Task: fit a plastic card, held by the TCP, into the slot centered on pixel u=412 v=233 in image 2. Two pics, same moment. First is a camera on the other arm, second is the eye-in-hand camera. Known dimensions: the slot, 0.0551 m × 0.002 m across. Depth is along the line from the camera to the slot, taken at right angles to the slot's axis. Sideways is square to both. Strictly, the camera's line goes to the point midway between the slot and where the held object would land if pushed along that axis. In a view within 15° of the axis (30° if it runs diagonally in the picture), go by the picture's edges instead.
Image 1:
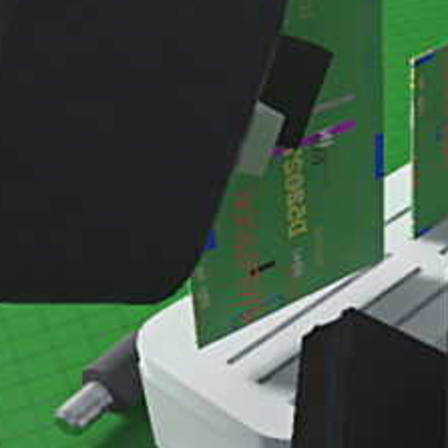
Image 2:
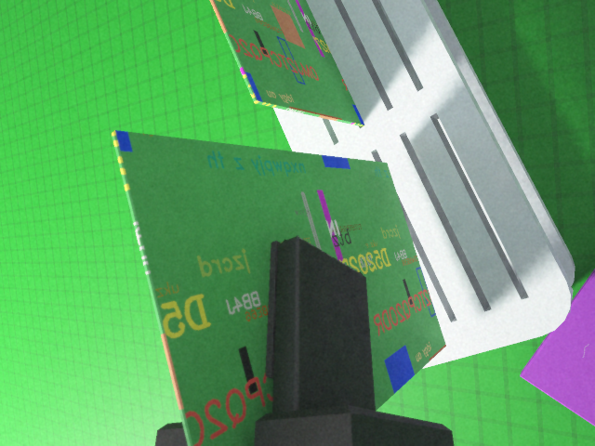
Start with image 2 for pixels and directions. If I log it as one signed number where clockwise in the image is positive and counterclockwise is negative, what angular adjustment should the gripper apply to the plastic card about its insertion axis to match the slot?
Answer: -7°
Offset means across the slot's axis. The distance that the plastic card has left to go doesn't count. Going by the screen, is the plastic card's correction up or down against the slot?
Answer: The correction is up on the screen.
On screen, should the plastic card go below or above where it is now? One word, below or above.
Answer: above
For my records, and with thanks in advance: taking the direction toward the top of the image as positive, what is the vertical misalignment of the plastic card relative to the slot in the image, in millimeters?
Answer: -5.3 mm
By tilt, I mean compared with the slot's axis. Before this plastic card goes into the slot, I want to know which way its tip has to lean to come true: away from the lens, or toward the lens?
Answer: Away from the lens
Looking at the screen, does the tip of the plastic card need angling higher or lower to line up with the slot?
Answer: Higher
